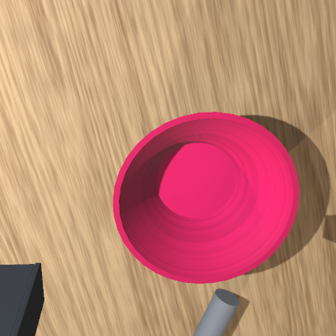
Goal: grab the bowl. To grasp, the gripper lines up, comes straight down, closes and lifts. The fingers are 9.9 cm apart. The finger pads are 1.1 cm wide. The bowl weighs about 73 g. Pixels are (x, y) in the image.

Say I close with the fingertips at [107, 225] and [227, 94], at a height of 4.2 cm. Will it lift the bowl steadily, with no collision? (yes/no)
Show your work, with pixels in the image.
Way in: clear.
Between the pads: nothing. They close 0.3 cm short of it.
Answer: no
